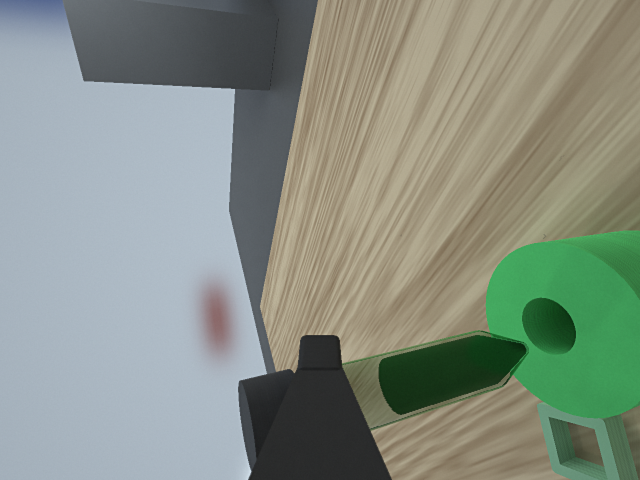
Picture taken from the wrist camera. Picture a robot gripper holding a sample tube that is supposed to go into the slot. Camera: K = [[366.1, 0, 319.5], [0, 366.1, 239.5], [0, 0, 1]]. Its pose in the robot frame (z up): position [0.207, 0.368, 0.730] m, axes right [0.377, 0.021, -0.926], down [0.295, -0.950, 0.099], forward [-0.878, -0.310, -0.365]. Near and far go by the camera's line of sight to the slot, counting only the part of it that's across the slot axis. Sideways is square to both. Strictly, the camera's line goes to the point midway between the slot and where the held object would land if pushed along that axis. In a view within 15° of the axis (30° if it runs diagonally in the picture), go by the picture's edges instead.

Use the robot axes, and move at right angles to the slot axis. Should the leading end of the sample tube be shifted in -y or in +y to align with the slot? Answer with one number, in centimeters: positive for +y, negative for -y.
0.60
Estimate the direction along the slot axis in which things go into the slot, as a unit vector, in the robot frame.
[0.00, 0.00, -1.00]
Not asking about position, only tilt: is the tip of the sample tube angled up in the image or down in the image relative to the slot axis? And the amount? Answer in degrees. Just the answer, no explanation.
0°
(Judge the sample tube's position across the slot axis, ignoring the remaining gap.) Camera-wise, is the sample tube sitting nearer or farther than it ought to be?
farther
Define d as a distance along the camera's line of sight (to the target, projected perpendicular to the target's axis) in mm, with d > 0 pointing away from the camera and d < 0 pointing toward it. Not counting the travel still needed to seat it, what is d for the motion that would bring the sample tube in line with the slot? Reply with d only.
-3.6
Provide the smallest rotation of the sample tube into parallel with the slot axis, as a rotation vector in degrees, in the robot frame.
[0, 0, 0]
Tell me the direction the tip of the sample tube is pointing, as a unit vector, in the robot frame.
[0.00, 0.00, -1.00]
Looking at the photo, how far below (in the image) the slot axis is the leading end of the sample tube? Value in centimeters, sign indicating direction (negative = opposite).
0.49
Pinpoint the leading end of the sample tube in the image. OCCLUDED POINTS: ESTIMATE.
(523, 348)
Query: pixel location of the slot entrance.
(547, 326)
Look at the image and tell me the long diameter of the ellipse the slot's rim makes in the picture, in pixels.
63 px
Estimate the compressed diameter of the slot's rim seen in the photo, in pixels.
47 px
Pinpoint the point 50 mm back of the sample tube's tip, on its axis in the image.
(400, 383)
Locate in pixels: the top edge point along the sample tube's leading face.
(519, 341)
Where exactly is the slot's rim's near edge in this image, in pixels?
(571, 318)
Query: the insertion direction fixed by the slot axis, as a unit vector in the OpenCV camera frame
[0.93, -0.10, 0.36]
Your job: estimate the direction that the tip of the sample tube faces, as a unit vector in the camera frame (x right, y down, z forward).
[0.93, -0.10, 0.36]
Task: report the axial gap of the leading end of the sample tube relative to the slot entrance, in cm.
1.10 cm
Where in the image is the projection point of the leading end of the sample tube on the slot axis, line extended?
(524, 332)
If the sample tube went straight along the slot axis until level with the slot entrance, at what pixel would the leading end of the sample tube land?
(545, 341)
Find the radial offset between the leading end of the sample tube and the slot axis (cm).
0.61 cm
